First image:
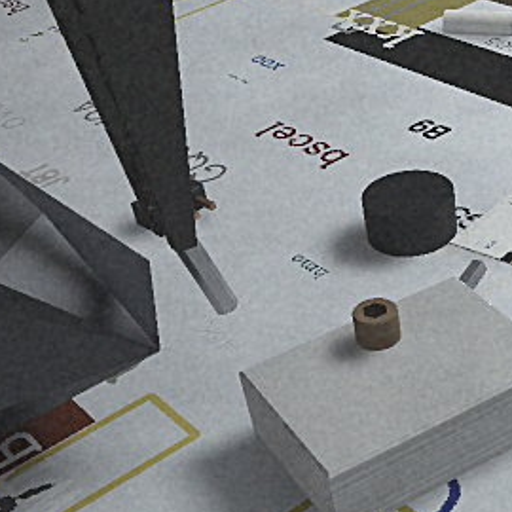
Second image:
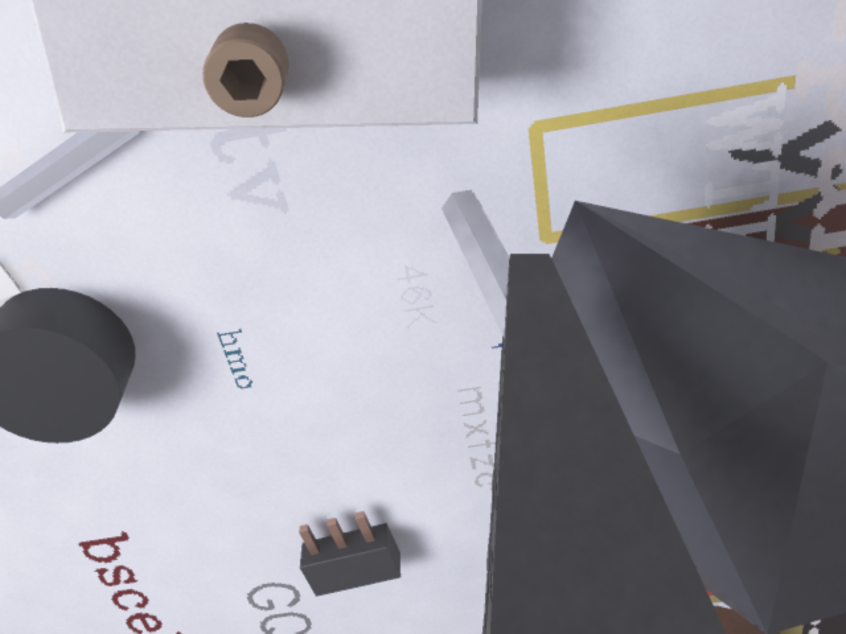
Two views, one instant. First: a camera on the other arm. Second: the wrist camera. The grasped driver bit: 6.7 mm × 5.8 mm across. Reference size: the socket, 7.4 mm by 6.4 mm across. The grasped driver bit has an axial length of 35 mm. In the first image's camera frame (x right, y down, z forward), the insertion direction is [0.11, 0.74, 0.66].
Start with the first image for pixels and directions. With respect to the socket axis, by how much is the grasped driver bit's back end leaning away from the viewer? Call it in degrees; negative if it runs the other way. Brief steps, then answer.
Tip at (228, 308)
10 mm back along its center line: (209, 279)
If it were straight, that would be at (220, 277)
The difference has a component of 2.3 px away from the viewer
At about 2.04 px/mm, that's 2.3 / 2.04 = 1.1 mm
Its back end leans asin(1.1 / 10) = 6° that way, so its tip points toward the viewer
Answer: +6
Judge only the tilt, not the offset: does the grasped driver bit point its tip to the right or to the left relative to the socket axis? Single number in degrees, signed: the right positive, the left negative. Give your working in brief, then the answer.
Tip at (228, 308)
10 mm back along its center line: (209, 279)
If it were straight, that would be at (220, 277)
The difference has a component of 11.5 px to the left
At about 3.83 px/mm, that's 11.5 / 3.83 = 3.0 mm
Its back end leans asin(3.0 / 10) = 17° that way, so its tip points to the right
Answer: +17
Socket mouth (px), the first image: (374, 310)
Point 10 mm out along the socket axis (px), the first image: (369, 279)
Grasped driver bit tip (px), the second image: (459, 203)
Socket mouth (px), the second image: (243, 80)
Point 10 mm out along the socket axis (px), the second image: (234, 103)
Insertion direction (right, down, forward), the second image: [-0.05, -0.57, 0.82]
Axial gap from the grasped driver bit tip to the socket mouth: 5.8 mm
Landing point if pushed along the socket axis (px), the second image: (457, 187)
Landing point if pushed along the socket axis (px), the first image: (233, 325)
